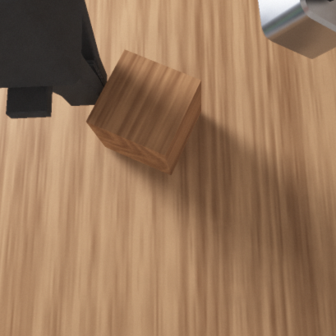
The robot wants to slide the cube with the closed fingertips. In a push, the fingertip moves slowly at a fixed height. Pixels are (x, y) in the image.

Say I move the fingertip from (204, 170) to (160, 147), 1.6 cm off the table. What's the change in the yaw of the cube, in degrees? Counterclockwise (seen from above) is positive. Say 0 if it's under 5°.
-16

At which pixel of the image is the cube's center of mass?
(149, 116)

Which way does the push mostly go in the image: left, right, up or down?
left
